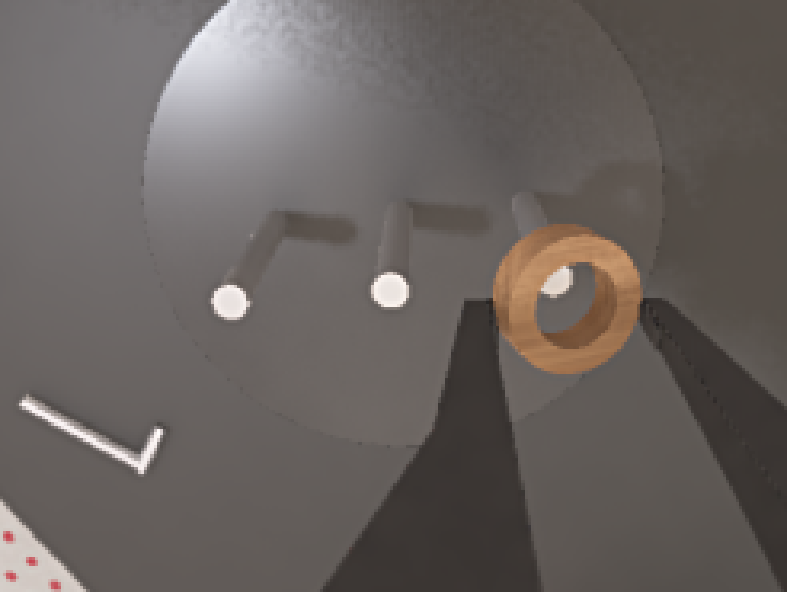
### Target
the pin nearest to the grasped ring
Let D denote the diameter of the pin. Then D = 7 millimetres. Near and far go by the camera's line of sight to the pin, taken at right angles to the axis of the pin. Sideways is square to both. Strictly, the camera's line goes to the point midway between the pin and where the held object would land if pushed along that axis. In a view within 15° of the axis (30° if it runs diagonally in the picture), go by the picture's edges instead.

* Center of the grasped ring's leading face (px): x=556, y=291
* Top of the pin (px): x=554, y=278
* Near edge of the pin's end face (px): x=547, y=262
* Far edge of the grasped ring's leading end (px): x=576, y=349
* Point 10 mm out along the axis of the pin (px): x=560, y=294
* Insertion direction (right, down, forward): [0.00, -0.28, 0.96]
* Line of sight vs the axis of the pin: 19°
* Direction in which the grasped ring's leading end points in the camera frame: [-0.29, -0.27, 0.92]
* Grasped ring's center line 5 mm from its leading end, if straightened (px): x=559, y=299
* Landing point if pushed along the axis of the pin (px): x=553, y=283

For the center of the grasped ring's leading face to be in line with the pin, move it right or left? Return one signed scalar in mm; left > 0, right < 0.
-0.4

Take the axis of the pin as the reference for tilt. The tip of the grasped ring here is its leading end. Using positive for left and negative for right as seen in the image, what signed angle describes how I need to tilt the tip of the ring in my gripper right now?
-15°

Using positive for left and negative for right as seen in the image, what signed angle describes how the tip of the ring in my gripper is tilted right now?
15°

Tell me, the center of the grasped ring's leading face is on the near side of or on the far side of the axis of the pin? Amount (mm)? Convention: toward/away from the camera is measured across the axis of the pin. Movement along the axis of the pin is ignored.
Far side, 0.9 mm
